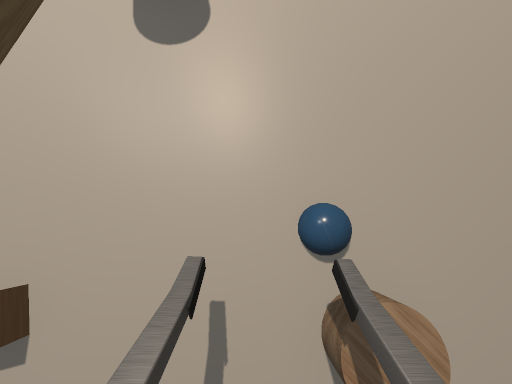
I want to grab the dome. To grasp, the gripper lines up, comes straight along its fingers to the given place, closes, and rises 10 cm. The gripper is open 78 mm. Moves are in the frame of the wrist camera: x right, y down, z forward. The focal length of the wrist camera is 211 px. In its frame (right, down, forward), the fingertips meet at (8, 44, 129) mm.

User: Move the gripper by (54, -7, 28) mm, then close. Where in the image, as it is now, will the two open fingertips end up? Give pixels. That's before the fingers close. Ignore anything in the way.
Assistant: (286, 240) and (391, 242)

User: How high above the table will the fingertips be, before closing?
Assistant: 19 mm

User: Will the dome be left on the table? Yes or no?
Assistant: Yes

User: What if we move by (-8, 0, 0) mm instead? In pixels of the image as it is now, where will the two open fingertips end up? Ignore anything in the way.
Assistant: (191, 262) and (319, 264)
